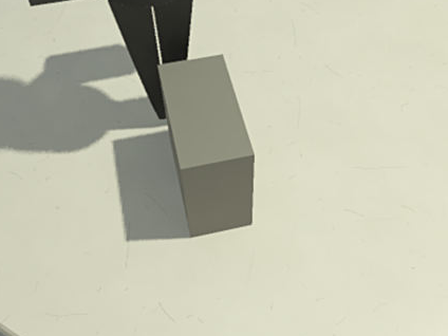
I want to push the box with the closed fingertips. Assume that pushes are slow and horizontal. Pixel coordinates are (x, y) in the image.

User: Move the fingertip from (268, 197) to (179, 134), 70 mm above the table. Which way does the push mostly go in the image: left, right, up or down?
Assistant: left

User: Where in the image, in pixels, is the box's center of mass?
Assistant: (206, 147)

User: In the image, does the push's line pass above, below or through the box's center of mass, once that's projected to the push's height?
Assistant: Below it

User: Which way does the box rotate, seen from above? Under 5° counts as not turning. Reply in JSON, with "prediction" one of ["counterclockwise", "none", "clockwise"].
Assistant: {"prediction": "clockwise"}
